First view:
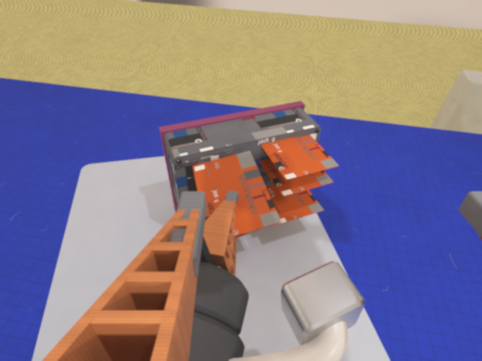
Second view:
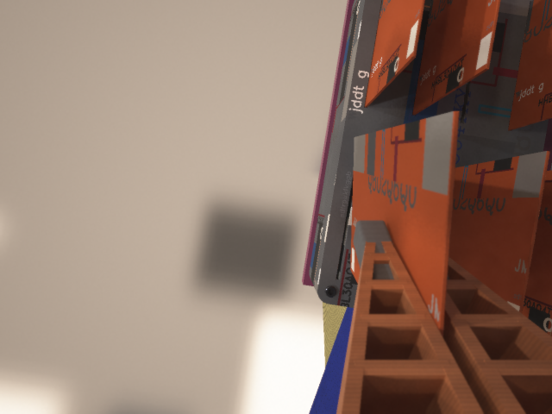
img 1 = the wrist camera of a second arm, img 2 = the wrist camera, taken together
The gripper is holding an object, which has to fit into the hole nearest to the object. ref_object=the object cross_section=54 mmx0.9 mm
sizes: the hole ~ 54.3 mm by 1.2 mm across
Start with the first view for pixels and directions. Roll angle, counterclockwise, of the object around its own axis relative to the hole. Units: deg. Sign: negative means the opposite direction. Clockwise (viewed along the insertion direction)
9.1
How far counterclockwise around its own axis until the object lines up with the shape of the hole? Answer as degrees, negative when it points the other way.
-9.1
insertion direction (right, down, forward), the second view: [0.00, -0.02, 1.00]
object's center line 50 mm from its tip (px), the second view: [386, 232]
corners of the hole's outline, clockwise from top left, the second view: [356, 154], [359, 155], [339, 277], [336, 276]
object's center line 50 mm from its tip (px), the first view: [233, 197]
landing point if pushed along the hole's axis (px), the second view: [350, 204]
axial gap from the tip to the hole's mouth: 6 mm
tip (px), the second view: [353, 205]
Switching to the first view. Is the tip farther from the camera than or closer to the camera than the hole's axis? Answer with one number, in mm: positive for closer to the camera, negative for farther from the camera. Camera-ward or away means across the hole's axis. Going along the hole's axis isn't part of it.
-2
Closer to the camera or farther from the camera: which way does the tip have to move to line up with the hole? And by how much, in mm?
closer, 2 mm
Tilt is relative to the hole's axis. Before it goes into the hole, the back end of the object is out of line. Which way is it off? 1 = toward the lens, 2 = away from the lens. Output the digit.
1
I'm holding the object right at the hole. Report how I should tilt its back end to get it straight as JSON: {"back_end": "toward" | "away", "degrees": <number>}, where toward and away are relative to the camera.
{"back_end": "away", "degrees": 3.8}
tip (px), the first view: [221, 158]
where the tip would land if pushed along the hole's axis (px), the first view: [219, 154]
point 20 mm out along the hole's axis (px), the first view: [221, 169]
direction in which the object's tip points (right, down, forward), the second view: [0.04, -0.15, 0.99]
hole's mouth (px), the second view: [348, 216]
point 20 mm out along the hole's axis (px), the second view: [359, 218]
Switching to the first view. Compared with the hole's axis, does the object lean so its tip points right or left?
right
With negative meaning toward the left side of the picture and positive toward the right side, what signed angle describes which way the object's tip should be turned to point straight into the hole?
-7.0°
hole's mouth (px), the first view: [214, 155]
